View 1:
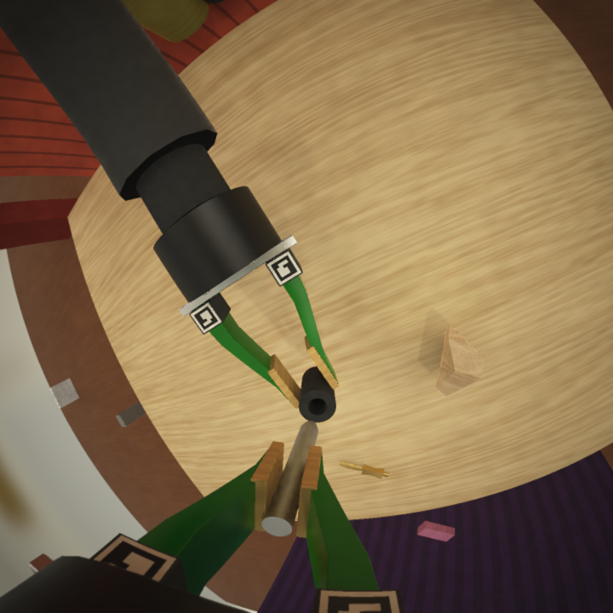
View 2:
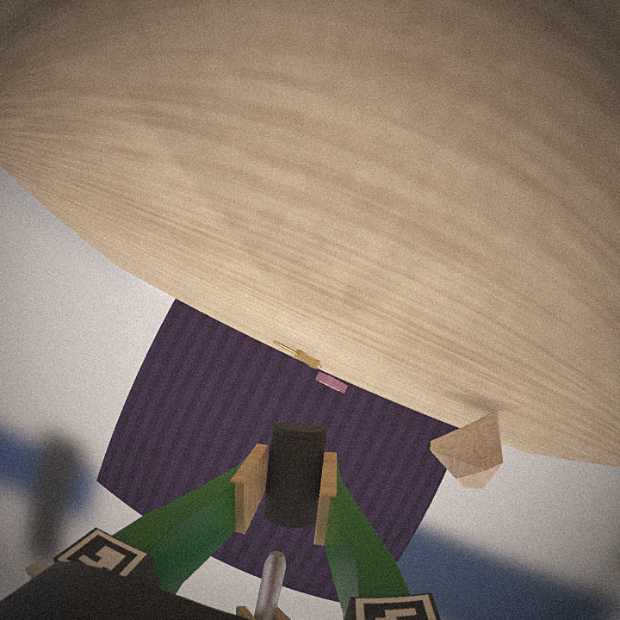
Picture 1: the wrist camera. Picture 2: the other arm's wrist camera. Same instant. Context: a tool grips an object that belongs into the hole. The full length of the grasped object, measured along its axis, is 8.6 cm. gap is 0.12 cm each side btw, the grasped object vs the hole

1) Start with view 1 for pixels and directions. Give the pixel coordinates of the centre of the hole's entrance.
(317, 406)
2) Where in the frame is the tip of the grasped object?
(310, 425)
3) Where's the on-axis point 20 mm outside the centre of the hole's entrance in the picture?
(317, 421)
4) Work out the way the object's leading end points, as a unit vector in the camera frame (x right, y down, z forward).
[0.15, -0.07, 0.99]
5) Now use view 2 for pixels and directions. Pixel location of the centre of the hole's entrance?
(289, 515)
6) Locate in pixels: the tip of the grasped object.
(277, 554)
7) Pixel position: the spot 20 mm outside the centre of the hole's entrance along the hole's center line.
(286, 547)
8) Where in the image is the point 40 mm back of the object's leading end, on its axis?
(266, 608)
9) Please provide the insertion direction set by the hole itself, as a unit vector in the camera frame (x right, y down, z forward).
[0.11, -0.97, 0.23]
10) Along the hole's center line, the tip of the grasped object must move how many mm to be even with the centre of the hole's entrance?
24.4 mm
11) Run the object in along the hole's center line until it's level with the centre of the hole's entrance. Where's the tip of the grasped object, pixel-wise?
(281, 516)
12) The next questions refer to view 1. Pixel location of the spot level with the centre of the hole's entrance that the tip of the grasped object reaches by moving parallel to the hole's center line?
(311, 407)
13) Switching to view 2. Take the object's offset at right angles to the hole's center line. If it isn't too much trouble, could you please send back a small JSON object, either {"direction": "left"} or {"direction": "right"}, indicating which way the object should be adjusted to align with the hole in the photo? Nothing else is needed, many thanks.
{"direction": "right"}
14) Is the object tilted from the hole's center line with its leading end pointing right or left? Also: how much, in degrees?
Right, 4.3°
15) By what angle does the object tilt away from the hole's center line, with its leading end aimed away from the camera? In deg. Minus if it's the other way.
6.9
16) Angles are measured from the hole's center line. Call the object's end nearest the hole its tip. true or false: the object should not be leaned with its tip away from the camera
true
